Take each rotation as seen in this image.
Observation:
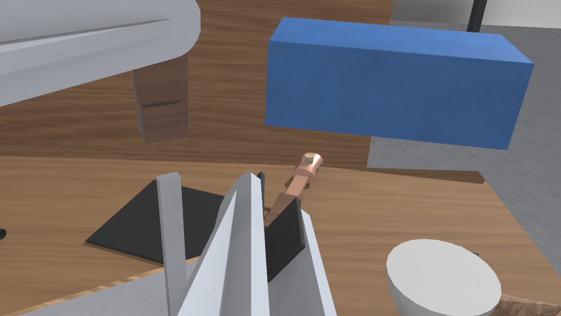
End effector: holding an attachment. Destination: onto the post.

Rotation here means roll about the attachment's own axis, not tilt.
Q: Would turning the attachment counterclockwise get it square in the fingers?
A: Yes
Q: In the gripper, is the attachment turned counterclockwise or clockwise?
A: Clockwise
